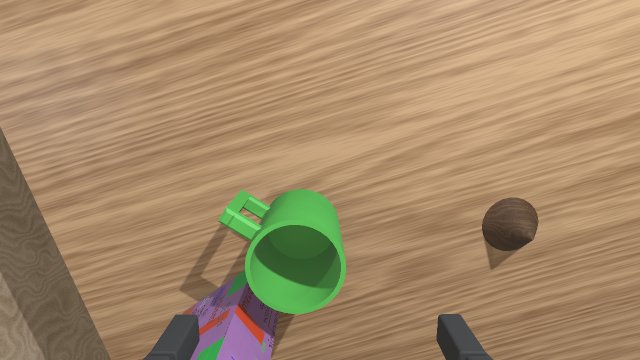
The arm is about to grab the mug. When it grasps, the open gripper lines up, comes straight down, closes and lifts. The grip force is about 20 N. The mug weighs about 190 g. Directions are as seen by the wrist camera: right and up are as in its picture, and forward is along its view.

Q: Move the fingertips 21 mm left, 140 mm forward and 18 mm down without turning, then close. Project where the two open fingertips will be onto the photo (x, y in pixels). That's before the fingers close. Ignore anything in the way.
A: (231, 277) and (351, 277)

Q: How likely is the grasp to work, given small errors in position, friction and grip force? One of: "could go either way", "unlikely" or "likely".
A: could go either way

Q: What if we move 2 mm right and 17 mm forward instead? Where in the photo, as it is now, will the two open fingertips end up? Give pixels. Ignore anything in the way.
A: (216, 312) and (428, 311)

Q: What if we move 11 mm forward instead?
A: (208, 317) and (428, 317)

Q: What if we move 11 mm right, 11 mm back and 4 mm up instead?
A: (220, 330) and (478, 330)

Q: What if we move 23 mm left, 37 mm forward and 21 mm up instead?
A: (175, 254) and (364, 254)
